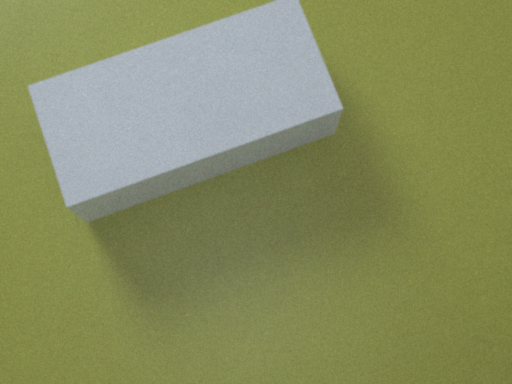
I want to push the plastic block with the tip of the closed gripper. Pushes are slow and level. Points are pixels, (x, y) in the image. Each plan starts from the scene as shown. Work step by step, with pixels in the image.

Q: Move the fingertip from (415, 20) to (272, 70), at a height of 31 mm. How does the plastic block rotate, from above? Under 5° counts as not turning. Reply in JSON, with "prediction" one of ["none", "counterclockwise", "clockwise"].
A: Center of mass: (188, 110)
The line of the push goes through the center of mass.
That leaves almost no lever to turn it.
Answer: {"prediction": "none"}

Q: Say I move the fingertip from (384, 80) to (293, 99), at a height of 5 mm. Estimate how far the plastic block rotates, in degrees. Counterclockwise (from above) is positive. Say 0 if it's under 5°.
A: Center of mass: (188, 110)
Looking along the push, its line passes 1 mm left of the center of mass.
That leaves almost no lever to turn it.
Answer: 0
